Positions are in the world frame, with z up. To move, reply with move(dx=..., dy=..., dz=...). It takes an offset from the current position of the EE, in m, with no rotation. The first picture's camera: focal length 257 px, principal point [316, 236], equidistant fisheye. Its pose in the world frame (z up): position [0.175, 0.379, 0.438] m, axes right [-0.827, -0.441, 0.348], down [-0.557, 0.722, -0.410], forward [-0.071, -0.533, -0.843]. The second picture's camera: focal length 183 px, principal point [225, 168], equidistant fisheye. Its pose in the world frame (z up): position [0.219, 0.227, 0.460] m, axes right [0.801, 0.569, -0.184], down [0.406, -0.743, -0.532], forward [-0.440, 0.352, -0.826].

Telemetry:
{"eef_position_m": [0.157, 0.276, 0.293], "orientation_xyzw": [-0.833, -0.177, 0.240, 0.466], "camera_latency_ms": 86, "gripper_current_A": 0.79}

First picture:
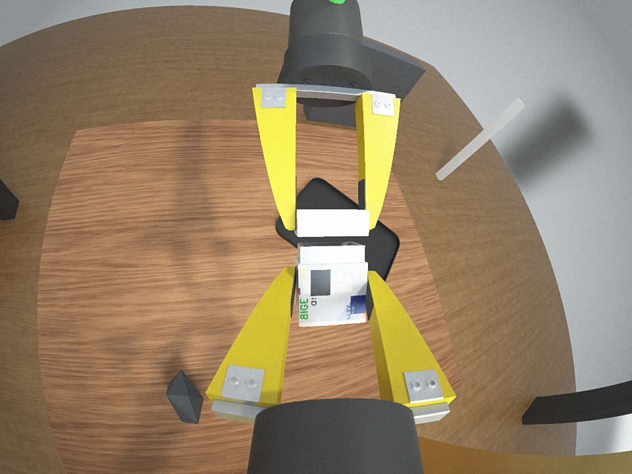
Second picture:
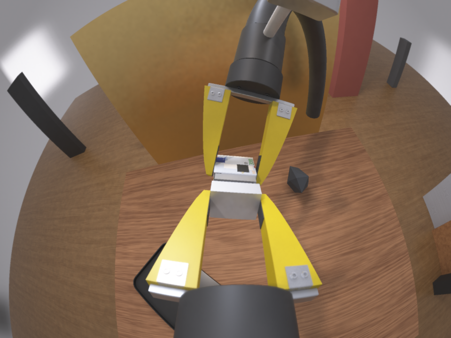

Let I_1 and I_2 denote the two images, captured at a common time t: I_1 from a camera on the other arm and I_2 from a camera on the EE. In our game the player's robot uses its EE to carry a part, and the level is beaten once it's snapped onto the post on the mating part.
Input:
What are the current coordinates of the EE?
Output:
[0.157, 0.276, 0.293]

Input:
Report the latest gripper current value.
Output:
0.79 A
